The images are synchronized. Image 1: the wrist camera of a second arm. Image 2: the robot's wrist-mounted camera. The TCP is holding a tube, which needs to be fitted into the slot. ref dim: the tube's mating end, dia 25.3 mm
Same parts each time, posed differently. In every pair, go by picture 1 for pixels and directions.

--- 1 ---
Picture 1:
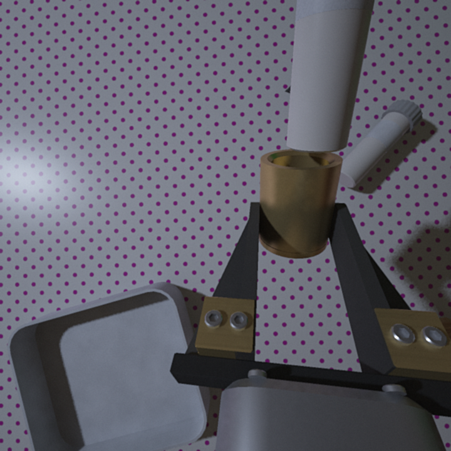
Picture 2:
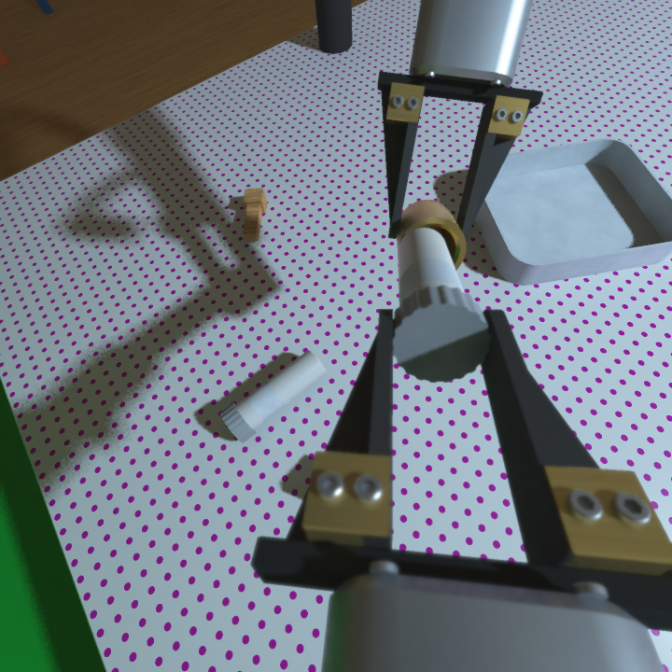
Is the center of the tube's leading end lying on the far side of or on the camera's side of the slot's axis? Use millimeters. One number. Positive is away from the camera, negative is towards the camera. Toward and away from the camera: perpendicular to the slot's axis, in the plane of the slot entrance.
0.0
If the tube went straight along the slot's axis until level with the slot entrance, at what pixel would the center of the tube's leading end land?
(314, 158)

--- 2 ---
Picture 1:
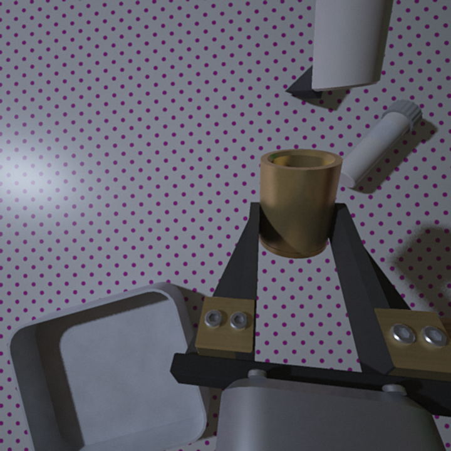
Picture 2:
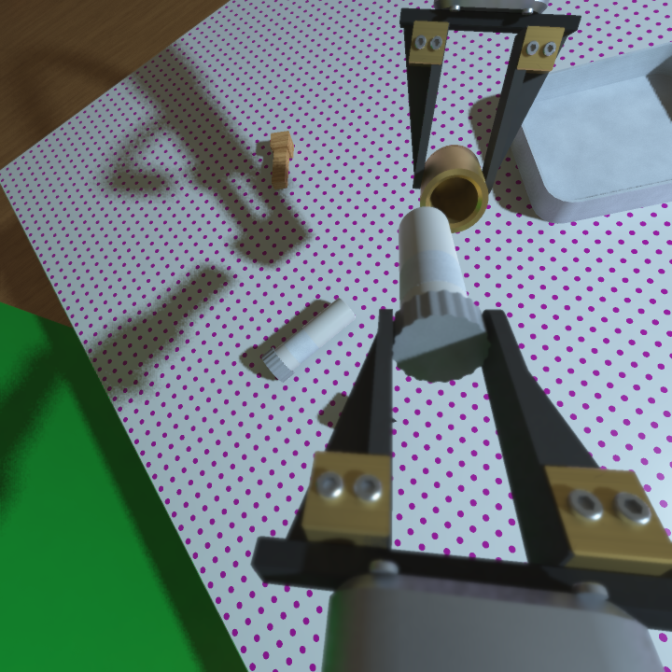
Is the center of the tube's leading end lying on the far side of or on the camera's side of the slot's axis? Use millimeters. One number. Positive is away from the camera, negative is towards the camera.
7.6
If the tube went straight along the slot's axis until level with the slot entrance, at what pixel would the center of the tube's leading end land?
(332, 154)

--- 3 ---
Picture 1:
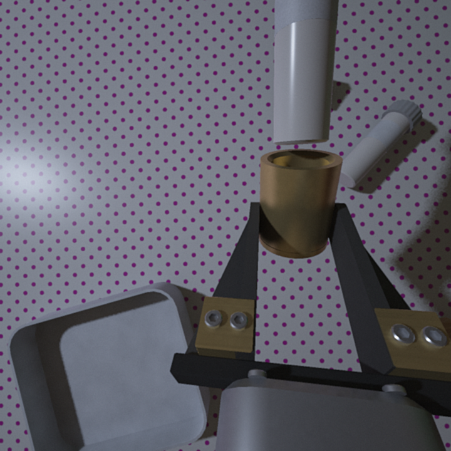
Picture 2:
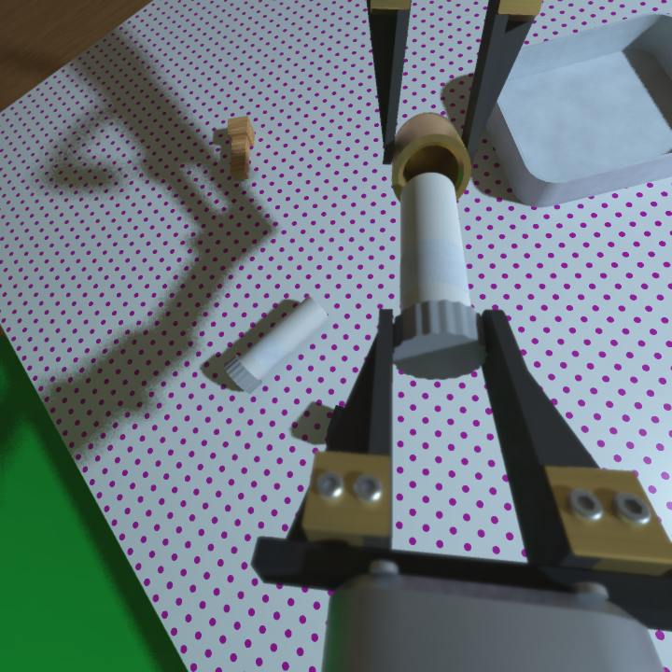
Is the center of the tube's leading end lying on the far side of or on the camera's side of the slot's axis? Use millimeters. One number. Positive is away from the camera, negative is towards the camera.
7.3
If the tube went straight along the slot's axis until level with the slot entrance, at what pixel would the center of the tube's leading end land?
(299, 154)

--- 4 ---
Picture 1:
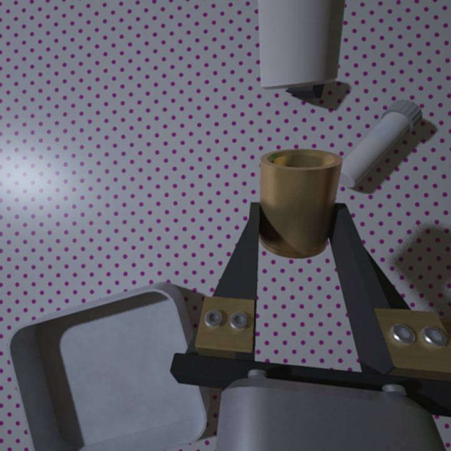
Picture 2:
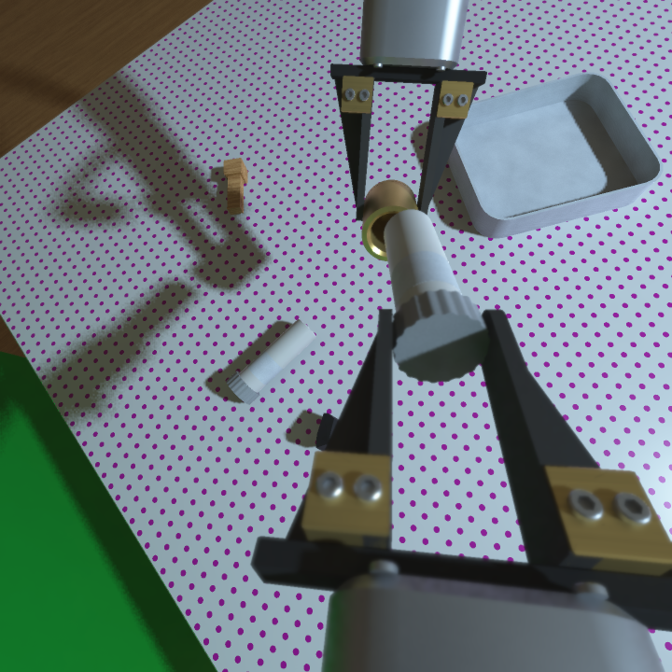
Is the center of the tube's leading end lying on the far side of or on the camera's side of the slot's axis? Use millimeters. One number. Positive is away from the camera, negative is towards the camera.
-16.8
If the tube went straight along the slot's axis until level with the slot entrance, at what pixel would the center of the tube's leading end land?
(290, 168)
